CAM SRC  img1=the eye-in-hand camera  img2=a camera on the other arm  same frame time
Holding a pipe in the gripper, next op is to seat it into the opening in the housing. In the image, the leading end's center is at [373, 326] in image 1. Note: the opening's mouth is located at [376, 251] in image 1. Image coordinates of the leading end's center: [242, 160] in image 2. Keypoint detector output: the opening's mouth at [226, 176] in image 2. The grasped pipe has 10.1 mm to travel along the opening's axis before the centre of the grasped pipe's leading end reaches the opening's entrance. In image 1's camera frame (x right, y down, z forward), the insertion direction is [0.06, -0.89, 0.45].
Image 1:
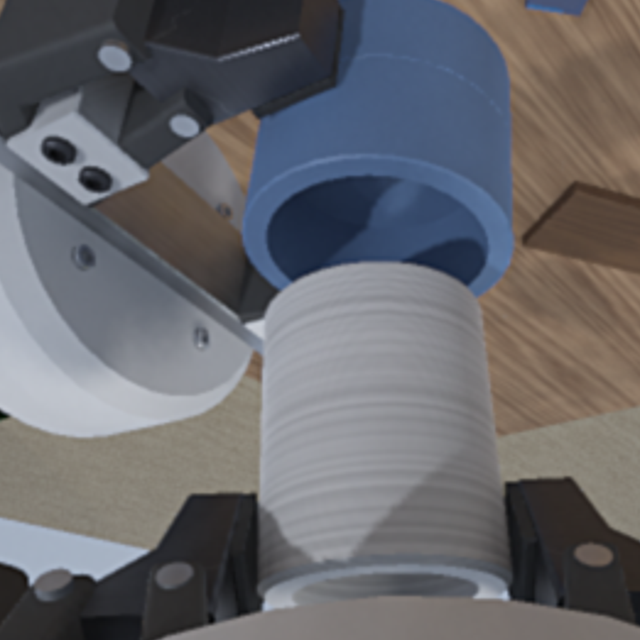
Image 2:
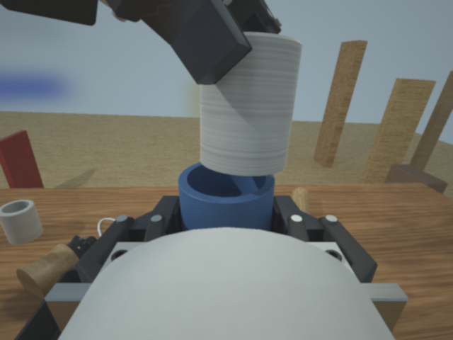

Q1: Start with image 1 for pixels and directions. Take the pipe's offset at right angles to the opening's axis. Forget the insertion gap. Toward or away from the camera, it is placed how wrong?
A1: Too far away from the camera
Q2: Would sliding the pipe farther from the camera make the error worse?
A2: Yes
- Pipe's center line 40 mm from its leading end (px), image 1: [383, 548]
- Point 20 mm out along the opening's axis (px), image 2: [226, 136]
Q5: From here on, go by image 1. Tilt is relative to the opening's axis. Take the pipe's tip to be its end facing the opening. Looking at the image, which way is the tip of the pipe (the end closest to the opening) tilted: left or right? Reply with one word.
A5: left
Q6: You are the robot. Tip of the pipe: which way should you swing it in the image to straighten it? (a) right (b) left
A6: a
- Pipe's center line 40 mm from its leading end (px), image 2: [249, 63]
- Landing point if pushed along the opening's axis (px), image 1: [376, 278]
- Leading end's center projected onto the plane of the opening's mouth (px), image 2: [241, 180]
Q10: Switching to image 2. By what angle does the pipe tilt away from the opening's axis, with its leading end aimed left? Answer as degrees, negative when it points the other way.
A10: +2
